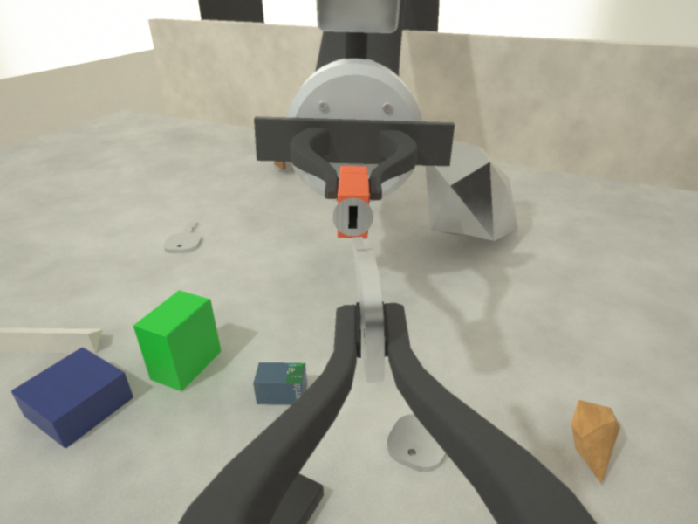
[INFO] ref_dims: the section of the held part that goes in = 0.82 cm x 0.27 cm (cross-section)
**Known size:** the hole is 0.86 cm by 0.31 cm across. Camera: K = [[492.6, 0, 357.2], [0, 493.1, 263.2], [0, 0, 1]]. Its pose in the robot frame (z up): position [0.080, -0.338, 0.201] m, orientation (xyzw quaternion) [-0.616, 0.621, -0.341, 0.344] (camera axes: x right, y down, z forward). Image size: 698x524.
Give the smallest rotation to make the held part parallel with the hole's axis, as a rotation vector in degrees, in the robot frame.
[0, 0, -4]
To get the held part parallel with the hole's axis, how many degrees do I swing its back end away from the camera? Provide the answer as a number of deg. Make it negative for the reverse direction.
0
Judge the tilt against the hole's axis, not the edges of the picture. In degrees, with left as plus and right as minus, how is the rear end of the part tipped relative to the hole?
-4°
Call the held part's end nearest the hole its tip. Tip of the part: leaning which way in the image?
Left
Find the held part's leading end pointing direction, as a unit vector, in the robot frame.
[0.99, 0.07, -0.09]
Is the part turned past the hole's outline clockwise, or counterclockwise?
counterclockwise
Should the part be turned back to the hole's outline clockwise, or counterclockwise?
clockwise
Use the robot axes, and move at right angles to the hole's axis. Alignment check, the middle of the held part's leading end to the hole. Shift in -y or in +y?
+y
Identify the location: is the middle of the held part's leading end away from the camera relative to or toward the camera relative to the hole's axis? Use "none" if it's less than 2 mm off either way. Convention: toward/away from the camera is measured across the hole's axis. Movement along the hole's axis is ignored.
none
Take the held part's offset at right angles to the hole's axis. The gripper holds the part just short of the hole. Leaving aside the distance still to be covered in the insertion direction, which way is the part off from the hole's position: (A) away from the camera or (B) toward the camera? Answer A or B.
B
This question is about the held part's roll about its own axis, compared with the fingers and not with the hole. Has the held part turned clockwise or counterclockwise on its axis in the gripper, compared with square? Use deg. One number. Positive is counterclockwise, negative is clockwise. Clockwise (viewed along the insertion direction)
-1
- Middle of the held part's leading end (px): [357, 245]
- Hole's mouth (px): [353, 217]
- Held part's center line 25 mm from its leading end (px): [364, 286]
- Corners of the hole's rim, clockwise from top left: [348, 205], [357, 205], [357, 228], [348, 228]
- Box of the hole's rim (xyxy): [348, 205, 357, 228]
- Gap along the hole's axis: 25.6 mm
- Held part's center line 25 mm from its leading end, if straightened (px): [357, 287]
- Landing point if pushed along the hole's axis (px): [357, 214]
